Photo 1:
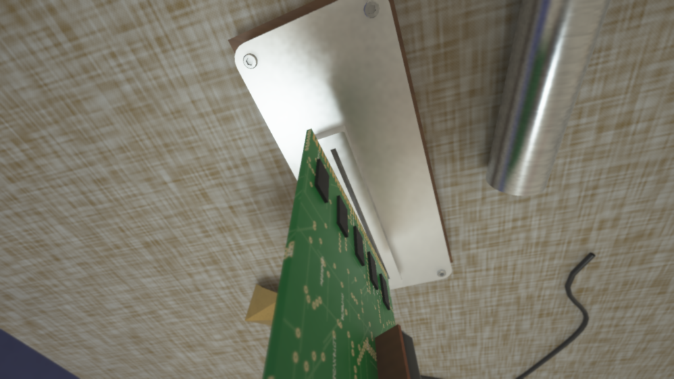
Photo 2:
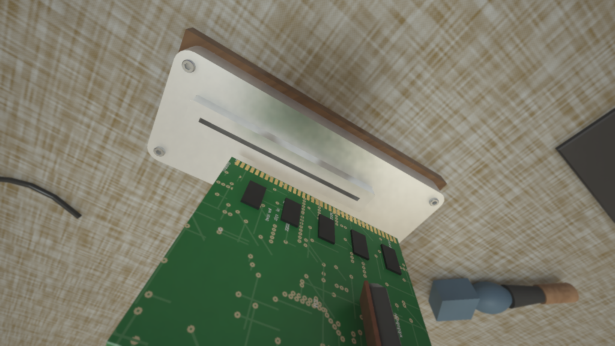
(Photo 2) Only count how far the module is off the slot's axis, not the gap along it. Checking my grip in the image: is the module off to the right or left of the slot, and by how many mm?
Right, 14 mm

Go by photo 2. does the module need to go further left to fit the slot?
yes

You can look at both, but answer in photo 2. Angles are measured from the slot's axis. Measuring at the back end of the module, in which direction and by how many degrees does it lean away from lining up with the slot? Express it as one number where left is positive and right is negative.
+3.8°

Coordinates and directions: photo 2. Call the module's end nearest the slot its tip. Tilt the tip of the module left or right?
Left

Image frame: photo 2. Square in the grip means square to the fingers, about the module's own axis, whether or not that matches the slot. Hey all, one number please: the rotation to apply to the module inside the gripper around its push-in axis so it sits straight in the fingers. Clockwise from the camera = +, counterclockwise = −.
-27.3°

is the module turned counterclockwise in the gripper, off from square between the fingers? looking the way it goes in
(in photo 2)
no

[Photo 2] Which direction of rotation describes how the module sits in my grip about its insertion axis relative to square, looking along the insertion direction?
Clockwise

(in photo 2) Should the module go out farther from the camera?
No

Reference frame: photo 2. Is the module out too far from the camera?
Yes

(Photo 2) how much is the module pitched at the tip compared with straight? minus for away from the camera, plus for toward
-2.3°

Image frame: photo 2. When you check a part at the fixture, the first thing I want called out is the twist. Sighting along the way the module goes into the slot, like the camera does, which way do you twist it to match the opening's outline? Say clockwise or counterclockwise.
clockwise

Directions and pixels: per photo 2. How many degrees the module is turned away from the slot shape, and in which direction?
2.0° counterclockwise
